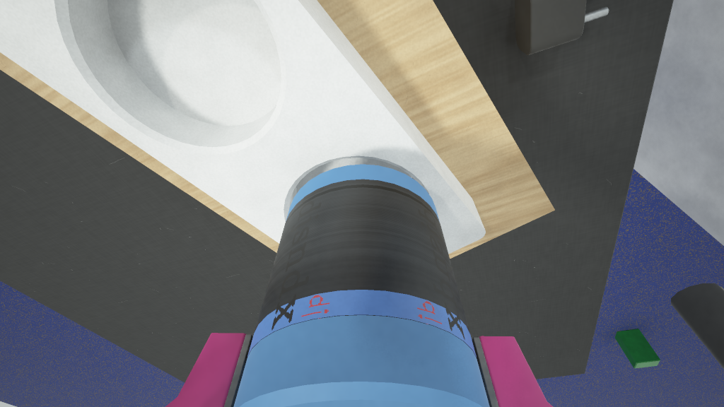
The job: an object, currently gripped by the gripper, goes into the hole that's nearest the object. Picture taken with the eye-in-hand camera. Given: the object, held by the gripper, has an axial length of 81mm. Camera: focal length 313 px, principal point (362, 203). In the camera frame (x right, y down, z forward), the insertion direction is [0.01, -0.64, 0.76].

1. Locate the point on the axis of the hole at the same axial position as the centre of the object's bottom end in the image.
(357, 242)

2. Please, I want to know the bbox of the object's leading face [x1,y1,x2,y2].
[294, 166, 430, 266]

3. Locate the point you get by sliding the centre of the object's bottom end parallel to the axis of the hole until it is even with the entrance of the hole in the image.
(363, 200)

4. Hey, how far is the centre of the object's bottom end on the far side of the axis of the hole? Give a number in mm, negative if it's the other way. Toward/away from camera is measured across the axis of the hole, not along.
-10.8

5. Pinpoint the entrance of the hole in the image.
(358, 219)

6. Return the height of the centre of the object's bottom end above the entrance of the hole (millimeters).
13.5 mm

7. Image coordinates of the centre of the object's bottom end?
(362, 223)

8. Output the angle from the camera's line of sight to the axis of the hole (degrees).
43°

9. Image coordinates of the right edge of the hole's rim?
(427, 221)

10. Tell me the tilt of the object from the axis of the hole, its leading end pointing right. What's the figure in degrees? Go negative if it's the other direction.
0
